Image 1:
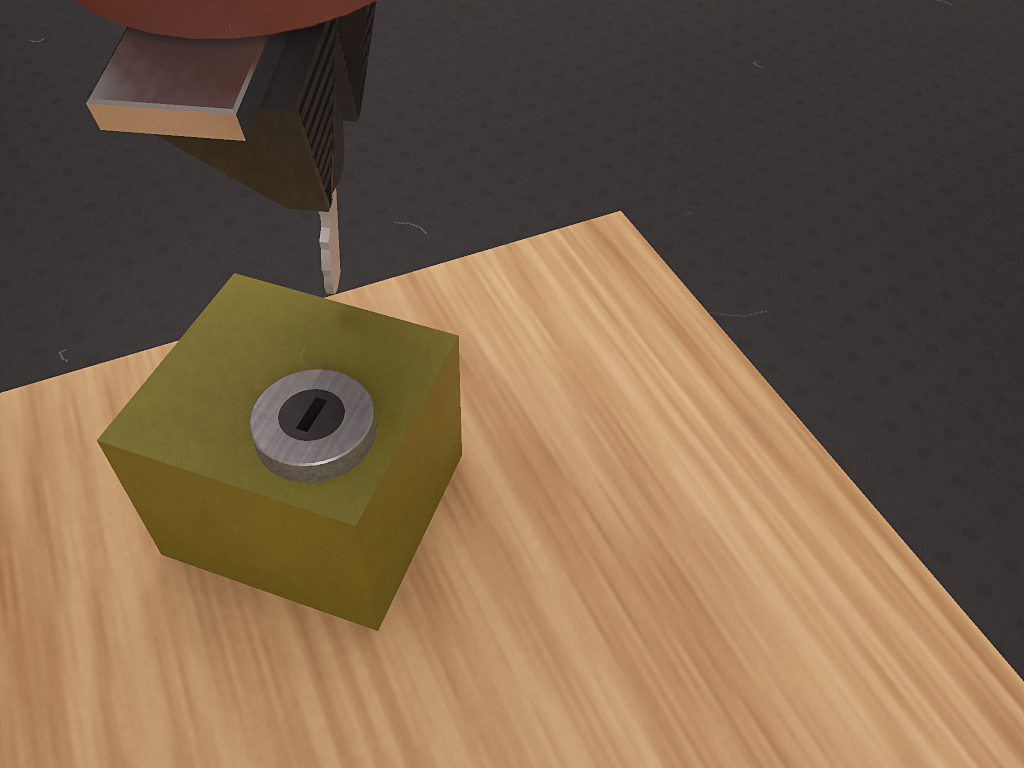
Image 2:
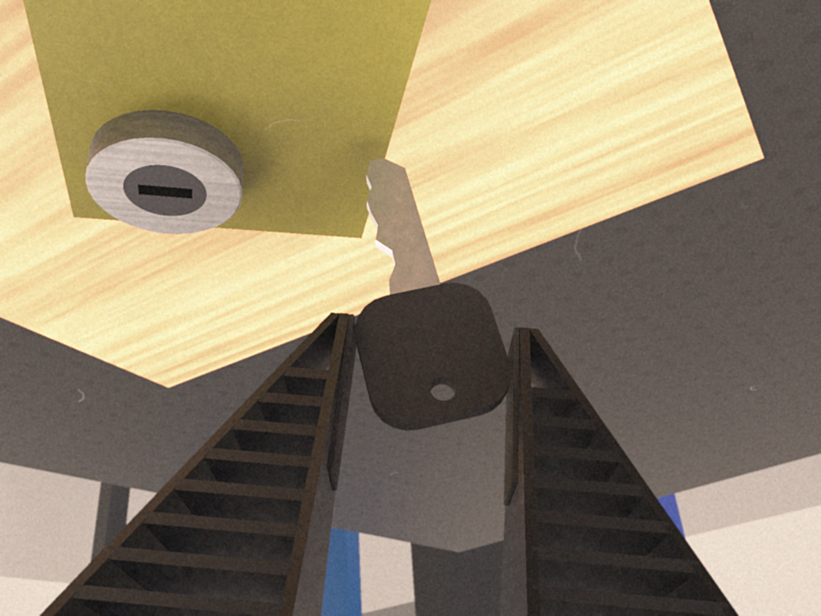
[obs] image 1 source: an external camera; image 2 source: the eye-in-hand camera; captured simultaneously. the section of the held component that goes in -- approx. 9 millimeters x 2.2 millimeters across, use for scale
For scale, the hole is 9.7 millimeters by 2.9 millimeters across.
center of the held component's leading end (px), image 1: (331, 290)
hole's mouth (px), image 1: (311, 414)
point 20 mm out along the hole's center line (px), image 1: (297, 355)
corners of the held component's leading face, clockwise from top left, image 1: (329, 287), (337, 288), (334, 294), (326, 293)
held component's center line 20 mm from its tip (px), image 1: (327, 222)
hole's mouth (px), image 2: (165, 191)
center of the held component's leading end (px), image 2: (377, 163)
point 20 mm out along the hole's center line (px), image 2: (155, 282)
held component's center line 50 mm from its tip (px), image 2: (449, 415)
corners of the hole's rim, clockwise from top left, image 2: (137, 184), (192, 188), (192, 198), (138, 194)
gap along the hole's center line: 0.0 cm
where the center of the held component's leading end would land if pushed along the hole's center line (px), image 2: (377, 161)
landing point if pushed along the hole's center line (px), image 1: (332, 291)
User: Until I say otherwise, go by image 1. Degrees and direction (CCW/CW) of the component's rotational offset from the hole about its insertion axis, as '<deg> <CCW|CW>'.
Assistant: 12 CCW
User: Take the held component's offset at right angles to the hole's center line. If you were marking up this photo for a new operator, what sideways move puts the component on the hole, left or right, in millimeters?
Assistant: Left, 11 mm
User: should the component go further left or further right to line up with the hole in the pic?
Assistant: further left
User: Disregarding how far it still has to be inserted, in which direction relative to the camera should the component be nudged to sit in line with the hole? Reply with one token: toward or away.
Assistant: toward
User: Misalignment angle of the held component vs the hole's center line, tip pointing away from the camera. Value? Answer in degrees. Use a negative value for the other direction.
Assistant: -8
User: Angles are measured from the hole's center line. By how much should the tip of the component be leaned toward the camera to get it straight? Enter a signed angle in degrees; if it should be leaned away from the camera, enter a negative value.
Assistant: -8°
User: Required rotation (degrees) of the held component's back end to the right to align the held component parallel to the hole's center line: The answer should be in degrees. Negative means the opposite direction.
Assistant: -6
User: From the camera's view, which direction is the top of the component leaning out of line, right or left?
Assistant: Right
